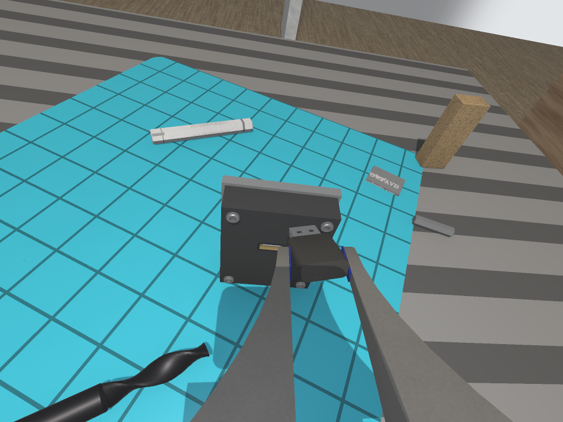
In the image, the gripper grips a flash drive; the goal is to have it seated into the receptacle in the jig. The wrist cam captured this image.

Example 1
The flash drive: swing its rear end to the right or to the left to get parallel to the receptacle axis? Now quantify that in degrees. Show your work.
Tip at (302, 230)
30 mm back along its center line: (321, 265)
If it were straight, that would be at (305, 292)
The difference has a component of 14.7 px to the right
At about 2.69 px/mm, that's 14.7 / 2.69 = 5.5 mm
Its rear end leans asin(5.5 / 30) = 11° that way, so its tip points to the left
Answer: 11 degrees left
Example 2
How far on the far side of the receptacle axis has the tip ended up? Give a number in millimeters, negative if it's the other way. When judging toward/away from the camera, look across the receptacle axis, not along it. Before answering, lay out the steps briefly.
Tip at (302, 230), receptacle at (271, 247)
Gap along the axis ≈ 7.2 mm
Pushed straight in, it lands at (301, 218)
Its miss has a component of 28.7 px nearer to the camera
Scale that way ≈ 1.2 px/mm
Offset = 28.7 / 1.2 = 23.9 mm
Answer: -23.9
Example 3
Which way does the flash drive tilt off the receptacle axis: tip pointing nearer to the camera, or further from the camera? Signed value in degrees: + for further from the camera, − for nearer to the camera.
28
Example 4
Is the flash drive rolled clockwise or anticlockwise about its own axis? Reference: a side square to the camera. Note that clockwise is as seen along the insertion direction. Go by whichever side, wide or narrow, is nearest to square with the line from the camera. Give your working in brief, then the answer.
Across its tip, its midline runs from (289, 232) to (315, 229)
Square to the camera, that would run from (290, 237) to (313, 224)
So it's rolled about 25° clockwise
Answer: Clockwise
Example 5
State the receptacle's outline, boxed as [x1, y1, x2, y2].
[259, 243, 283, 251]
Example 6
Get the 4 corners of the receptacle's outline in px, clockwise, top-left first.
(260, 243), (283, 245), (282, 251), (259, 248)
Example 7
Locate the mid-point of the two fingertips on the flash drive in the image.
(315, 250)
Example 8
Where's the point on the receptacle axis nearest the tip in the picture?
(271, 259)
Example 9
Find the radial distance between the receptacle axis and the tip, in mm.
28.3
